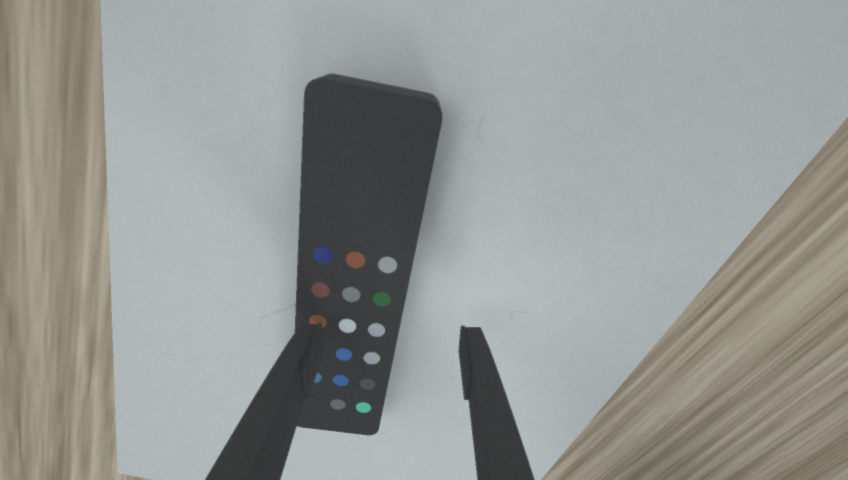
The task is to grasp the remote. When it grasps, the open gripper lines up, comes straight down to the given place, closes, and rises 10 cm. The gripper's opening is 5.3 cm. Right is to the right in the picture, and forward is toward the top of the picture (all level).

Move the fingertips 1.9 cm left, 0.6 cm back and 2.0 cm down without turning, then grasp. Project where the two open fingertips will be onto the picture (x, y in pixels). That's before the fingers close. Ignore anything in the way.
(292, 314) and (412, 317)

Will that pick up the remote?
Yes

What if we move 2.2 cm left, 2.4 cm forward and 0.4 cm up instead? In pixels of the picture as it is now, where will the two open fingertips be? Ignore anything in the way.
(250, 290) and (401, 293)
